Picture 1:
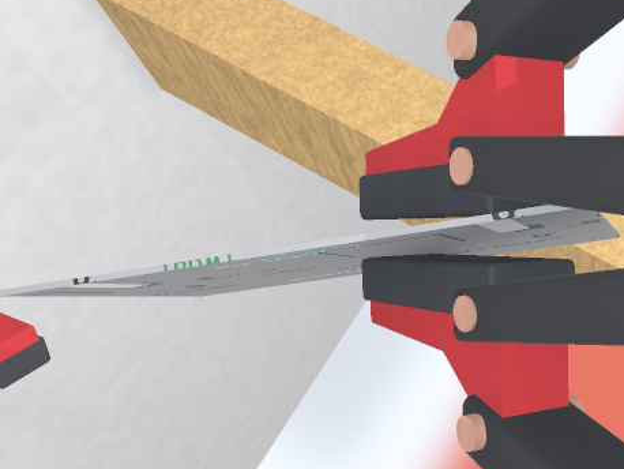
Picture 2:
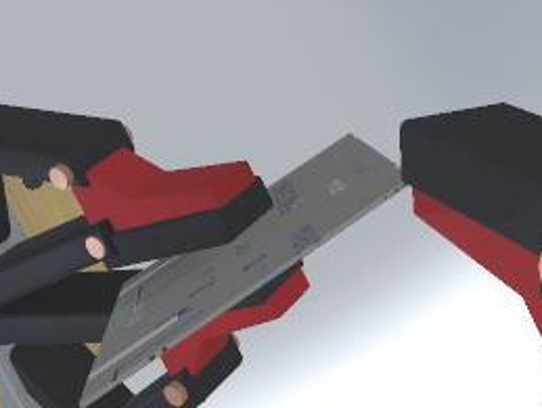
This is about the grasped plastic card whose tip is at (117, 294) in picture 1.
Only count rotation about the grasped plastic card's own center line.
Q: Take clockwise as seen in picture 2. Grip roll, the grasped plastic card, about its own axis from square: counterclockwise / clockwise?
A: Counterclockwise
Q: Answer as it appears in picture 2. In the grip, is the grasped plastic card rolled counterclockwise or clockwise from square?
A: Counterclockwise
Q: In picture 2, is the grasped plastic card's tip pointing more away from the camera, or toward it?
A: Toward
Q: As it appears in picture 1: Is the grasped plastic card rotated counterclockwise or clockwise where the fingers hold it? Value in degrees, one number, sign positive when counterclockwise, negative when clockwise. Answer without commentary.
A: -6
